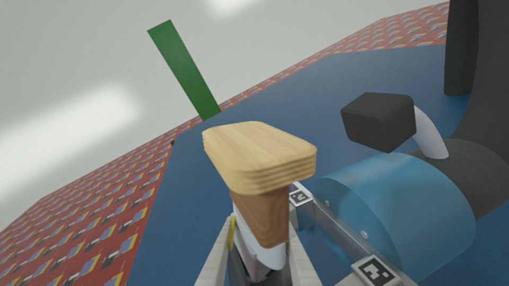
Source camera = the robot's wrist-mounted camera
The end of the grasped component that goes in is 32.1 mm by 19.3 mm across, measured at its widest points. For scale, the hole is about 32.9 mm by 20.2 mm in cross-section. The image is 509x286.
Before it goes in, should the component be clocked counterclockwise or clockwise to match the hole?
clockwise
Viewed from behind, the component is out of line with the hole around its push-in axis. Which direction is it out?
Counterclockwise
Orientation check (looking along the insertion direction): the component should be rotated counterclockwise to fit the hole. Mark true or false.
False
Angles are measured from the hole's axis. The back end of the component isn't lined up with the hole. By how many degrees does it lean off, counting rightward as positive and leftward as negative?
-1.8°
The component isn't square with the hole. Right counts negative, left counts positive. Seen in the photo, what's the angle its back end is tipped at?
1.8°
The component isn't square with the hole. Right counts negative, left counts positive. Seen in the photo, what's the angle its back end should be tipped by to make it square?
-1.8°
